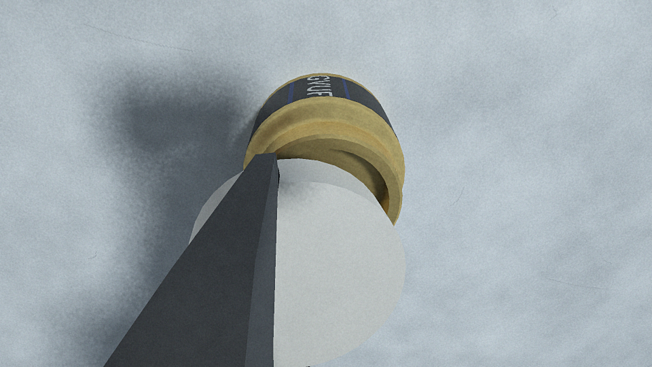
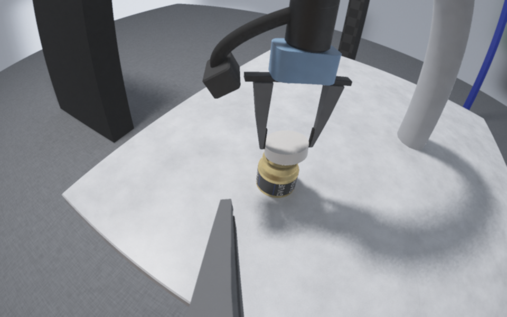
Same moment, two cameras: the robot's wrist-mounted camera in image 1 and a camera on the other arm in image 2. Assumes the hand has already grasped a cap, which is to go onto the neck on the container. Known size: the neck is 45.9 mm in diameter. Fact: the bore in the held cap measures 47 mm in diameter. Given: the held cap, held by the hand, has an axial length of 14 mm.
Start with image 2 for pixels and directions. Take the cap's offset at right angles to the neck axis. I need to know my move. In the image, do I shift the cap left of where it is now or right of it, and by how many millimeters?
Left of it, 5 mm
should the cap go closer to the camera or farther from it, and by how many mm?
farther from the camera, 8 mm
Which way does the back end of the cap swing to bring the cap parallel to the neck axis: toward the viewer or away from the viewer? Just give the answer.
toward
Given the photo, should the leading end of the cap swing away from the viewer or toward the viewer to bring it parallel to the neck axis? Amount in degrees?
away, 5 degrees
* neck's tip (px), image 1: (326, 206)
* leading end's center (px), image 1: (292, 250)
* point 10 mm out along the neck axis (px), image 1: (327, 226)
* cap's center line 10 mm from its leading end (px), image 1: (296, 273)
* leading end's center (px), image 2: (286, 152)
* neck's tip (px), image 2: (280, 157)
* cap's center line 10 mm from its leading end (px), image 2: (286, 144)
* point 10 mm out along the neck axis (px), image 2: (282, 151)
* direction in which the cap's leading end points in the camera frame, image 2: [0.05, 0.81, 0.59]
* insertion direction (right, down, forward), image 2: [-0.08, 0.73, 0.68]
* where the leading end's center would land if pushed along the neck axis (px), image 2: (283, 162)
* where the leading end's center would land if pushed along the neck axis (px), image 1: (294, 212)
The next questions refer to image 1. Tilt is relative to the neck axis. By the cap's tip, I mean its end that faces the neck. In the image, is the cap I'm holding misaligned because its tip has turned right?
No
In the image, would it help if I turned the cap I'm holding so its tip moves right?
Yes
